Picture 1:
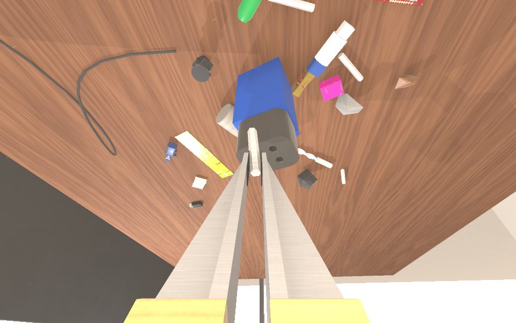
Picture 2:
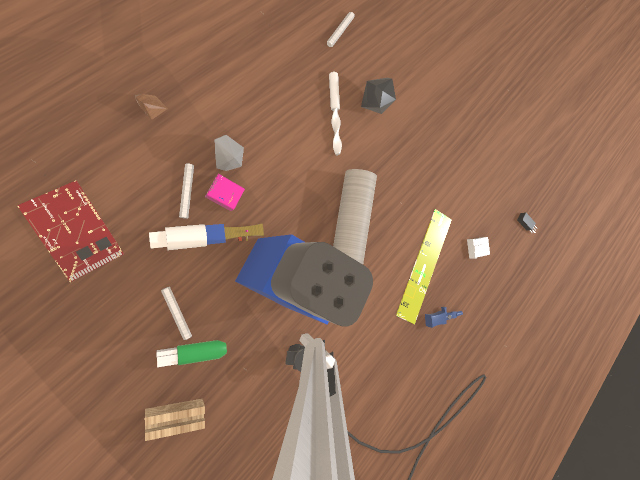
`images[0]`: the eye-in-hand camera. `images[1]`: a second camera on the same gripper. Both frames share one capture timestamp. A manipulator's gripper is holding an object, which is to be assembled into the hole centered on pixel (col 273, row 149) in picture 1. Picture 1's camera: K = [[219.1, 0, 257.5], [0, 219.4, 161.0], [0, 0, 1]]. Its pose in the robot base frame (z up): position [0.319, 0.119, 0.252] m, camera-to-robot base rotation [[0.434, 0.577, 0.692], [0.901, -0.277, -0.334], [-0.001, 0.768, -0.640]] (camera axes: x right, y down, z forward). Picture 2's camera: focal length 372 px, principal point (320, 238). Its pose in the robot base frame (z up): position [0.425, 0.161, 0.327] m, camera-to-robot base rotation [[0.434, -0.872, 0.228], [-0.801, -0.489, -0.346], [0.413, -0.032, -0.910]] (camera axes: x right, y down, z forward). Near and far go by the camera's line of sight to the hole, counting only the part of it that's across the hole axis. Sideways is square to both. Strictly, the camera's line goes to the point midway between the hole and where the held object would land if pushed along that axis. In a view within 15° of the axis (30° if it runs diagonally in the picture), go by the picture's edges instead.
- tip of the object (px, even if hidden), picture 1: (252, 130)
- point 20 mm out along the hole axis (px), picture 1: (274, 168)
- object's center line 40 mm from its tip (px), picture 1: (255, 167)
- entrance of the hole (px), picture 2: (316, 290)
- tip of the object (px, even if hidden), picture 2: (305, 338)
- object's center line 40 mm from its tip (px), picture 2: (325, 359)
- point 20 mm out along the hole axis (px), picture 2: (331, 294)
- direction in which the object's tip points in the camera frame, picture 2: [-0.27, 0.02, 0.96]
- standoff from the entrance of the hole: 2 mm
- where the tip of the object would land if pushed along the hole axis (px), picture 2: (304, 338)
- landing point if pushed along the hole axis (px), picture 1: (252, 129)

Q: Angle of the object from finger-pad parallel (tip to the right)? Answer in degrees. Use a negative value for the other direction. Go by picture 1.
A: -4

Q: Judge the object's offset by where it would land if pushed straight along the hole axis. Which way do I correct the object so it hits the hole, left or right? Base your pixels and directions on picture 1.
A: right

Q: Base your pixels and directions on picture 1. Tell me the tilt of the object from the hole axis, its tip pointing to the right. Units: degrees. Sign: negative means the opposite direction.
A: -4

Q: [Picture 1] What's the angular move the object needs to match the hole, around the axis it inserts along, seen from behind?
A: 23 degrees counterclockwise

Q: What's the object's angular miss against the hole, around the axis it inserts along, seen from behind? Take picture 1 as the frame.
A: 23 degrees clockwise

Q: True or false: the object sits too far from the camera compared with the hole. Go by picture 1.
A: False

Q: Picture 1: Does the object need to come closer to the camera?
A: No.

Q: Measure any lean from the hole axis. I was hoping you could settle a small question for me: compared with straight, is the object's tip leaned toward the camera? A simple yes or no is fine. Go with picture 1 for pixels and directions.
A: No

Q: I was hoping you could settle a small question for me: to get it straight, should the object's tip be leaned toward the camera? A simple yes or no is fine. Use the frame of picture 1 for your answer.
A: Yes
